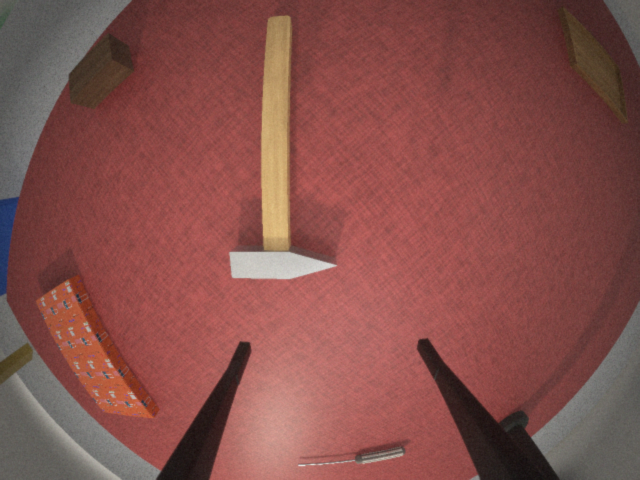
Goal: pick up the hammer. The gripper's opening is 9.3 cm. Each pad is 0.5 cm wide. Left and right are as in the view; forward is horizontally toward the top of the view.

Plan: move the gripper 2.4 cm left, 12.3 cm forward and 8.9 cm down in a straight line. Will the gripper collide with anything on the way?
Yes.
